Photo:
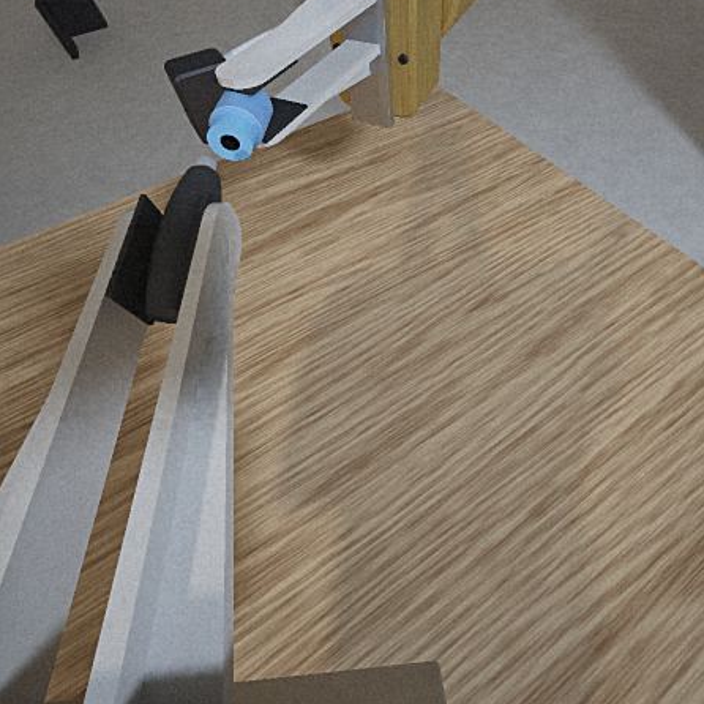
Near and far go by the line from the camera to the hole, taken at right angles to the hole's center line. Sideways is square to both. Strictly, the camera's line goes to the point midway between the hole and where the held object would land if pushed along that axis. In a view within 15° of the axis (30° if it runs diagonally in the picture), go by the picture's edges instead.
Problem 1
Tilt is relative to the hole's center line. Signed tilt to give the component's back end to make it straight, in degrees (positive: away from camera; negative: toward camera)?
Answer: -6.8°
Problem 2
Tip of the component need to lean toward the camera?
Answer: No
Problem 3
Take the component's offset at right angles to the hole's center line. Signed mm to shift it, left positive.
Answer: -3.0 mm
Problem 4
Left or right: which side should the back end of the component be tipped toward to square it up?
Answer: Left
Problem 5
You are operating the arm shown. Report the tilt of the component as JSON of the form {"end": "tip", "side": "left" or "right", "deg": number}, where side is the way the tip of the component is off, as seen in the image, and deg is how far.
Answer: {"end": "tip", "side": "left", "deg": 8.6}
